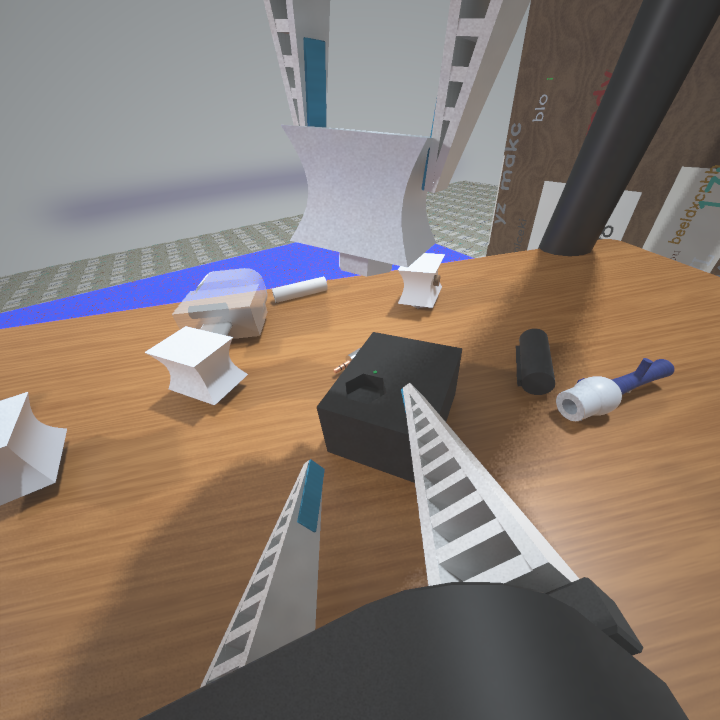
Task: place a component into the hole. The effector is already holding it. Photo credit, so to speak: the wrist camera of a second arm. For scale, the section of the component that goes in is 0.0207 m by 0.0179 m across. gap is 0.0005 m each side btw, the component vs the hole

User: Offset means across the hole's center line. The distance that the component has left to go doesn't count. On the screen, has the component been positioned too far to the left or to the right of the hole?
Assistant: It has been positioned too far to the right.

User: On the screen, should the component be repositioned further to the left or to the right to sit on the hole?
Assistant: It should be repositioned further to the left.

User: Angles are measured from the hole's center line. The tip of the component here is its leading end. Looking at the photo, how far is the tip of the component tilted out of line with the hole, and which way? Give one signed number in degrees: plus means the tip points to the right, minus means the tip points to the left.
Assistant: -8.0°

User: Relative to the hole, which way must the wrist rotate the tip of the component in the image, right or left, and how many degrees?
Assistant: Right, 8.0 degrees

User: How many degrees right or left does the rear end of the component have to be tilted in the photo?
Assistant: 8.0° left.

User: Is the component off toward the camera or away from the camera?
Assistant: toward the camera
